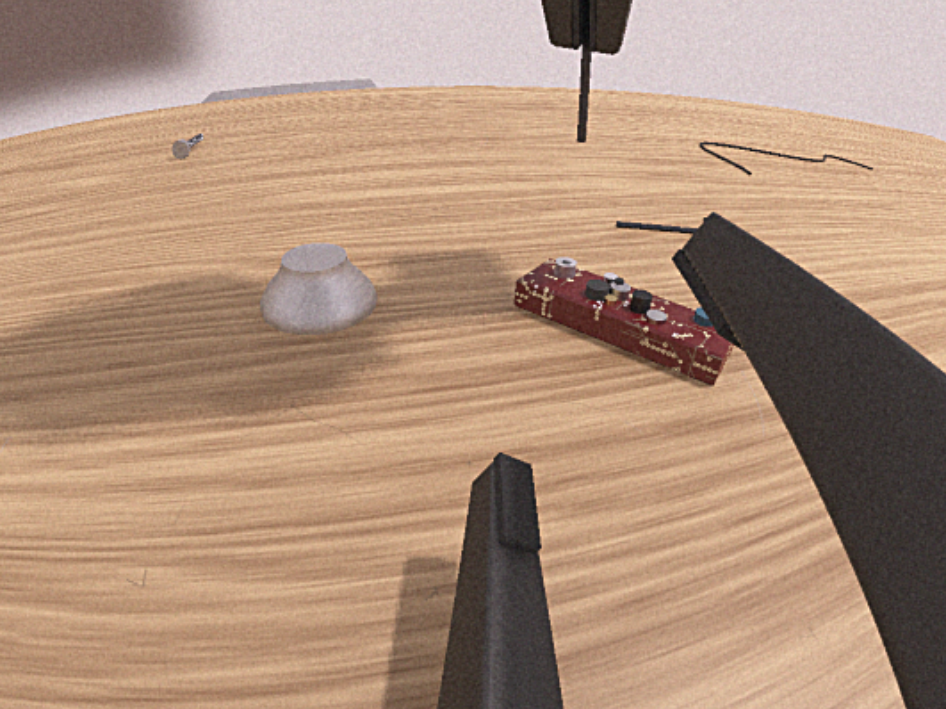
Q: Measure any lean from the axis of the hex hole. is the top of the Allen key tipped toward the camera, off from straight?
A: yes
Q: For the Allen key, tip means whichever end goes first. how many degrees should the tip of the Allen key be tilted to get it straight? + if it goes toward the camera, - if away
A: +4°
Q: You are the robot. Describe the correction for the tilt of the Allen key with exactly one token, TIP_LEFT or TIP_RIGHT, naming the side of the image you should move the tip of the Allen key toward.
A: TIP_LEFT
